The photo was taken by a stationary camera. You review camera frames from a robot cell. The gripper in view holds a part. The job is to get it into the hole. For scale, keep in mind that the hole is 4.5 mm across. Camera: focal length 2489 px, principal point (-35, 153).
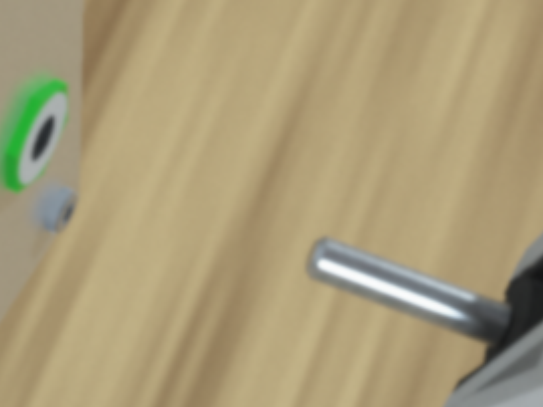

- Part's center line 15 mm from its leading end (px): (474, 315)
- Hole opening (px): (42, 138)
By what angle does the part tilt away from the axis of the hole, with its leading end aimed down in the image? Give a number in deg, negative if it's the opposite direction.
3
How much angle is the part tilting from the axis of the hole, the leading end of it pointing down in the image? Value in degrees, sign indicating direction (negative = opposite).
3
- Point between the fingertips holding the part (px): (504, 355)
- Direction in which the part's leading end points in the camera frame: [-0.94, -0.35, -0.05]
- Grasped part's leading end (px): (311, 254)
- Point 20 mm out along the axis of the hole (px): (248, 226)
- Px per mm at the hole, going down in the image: 11.3
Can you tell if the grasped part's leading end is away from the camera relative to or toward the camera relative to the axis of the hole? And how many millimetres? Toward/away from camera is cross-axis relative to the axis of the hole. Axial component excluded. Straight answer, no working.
Toward, 0.2 mm
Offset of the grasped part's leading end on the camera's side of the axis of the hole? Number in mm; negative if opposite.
0.2
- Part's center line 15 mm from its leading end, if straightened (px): (475, 325)
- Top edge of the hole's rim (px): (52, 115)
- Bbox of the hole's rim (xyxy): [30, 115, 54, 161]
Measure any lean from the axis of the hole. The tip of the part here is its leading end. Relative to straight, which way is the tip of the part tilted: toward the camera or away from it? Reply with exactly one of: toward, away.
toward
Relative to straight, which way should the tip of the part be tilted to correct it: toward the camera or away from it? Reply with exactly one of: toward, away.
away
